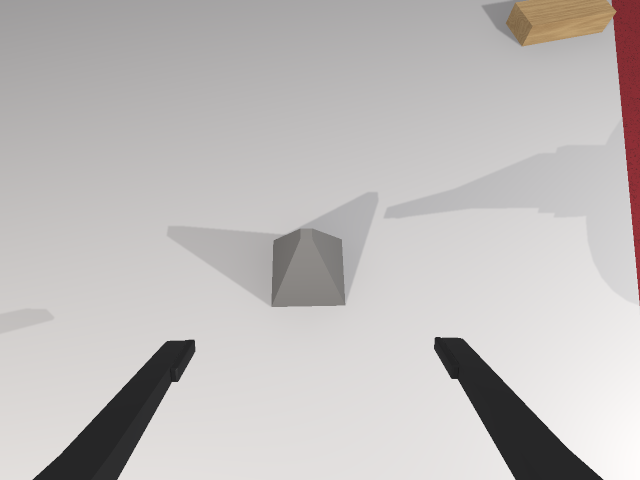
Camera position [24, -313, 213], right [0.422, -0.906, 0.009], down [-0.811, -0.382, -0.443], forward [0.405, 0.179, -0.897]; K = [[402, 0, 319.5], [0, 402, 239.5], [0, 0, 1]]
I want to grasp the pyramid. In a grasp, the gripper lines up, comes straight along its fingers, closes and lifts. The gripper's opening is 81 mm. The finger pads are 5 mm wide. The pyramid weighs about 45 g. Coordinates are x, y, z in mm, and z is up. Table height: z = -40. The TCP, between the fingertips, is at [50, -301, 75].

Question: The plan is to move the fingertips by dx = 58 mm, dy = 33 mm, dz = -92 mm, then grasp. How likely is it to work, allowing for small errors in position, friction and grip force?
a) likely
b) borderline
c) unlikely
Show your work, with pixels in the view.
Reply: Open fingertips: [241, 266] and [372, 265]
Their height above the table: 22 mm
Way in: clear.
The fingers overlap it by 13 mm from their tips.
Width at the pads: 31 mm
Once gripped, the pads press on it about 20° from head-on.
Weight: about 45 g
Center of mass: [307, 262]
The pads can hold that.
Answer: a

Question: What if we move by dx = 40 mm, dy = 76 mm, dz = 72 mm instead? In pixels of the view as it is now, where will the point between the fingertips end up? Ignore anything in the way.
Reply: [109, 10]

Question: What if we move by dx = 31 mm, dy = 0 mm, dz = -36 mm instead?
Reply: [345, 297]
